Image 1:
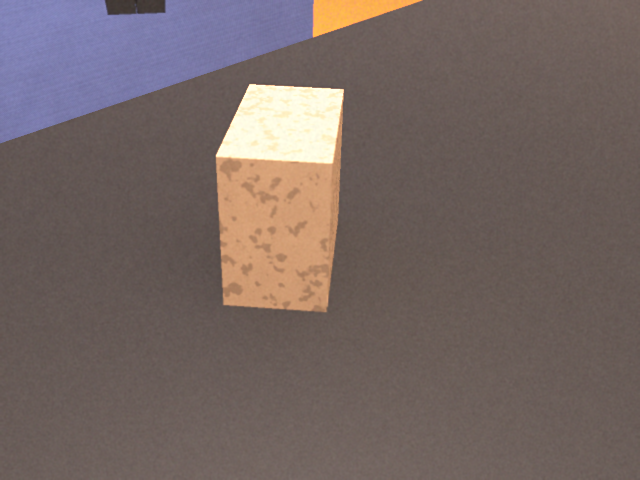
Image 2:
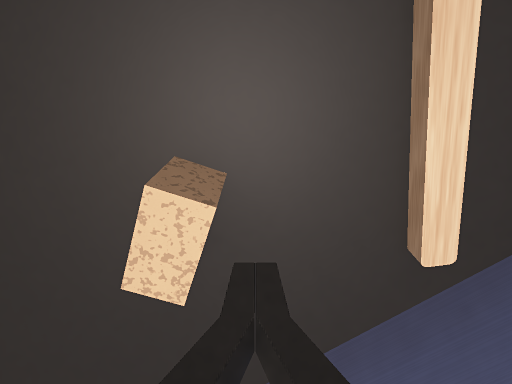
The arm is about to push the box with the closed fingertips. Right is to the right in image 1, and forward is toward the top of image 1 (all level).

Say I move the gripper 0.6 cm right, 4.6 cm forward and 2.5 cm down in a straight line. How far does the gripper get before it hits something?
All the way
